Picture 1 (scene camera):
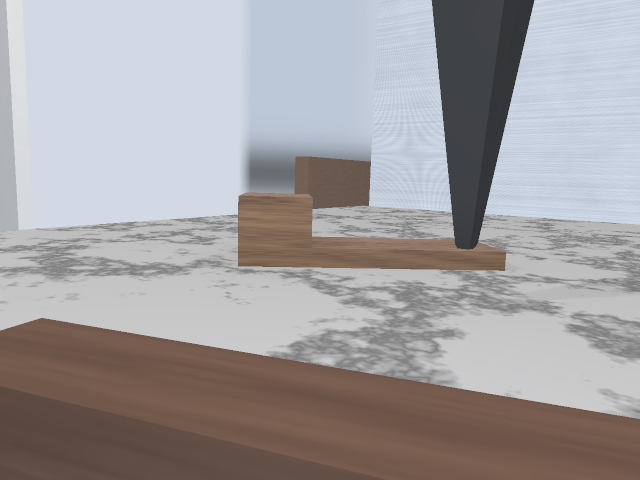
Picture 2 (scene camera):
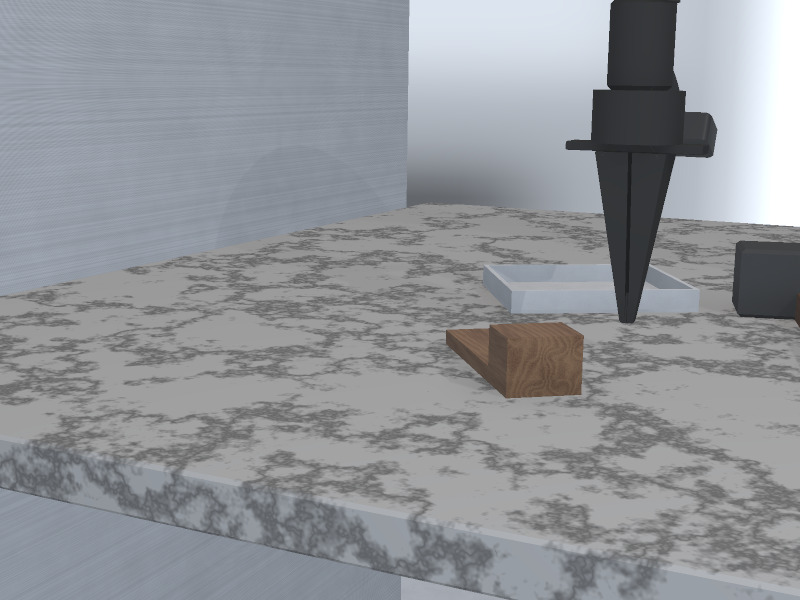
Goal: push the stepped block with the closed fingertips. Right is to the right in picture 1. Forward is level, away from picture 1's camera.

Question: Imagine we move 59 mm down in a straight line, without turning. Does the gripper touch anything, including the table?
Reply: Yes
